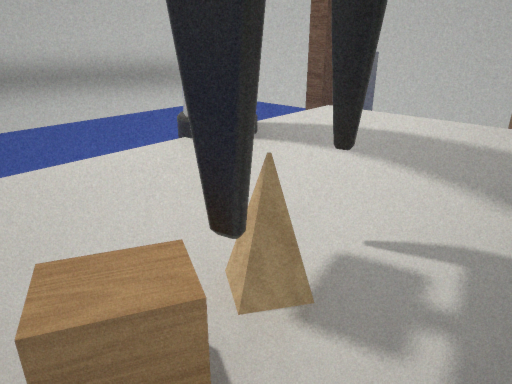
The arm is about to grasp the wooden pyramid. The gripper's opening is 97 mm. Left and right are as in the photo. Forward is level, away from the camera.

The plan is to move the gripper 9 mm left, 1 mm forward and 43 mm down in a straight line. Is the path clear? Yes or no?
No
